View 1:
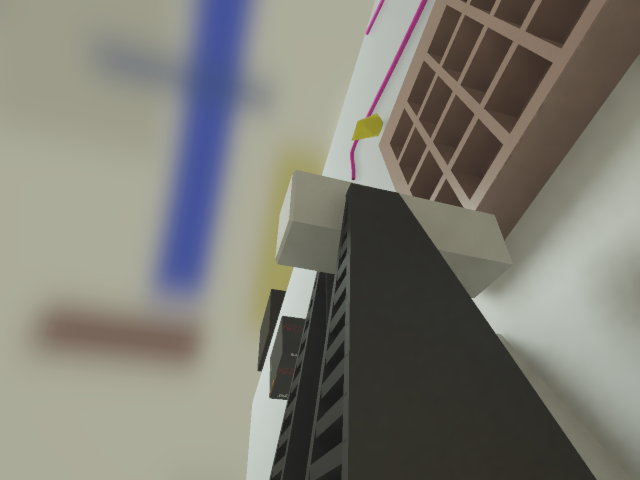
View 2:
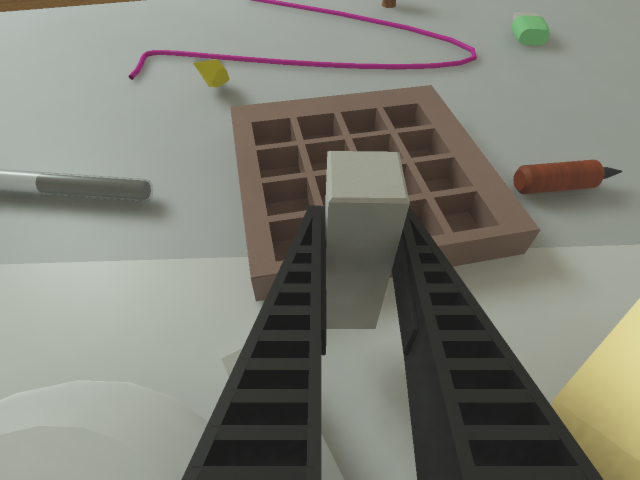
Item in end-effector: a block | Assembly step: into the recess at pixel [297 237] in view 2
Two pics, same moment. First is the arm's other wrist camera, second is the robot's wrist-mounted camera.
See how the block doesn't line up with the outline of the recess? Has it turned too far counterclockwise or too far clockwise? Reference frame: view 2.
clockwise
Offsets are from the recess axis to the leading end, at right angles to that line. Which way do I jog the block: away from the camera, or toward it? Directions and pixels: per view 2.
away
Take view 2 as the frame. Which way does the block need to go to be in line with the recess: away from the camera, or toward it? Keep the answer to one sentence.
It needs to go away from the camera.
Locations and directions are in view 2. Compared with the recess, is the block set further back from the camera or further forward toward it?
Further forward
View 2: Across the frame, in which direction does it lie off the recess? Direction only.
right
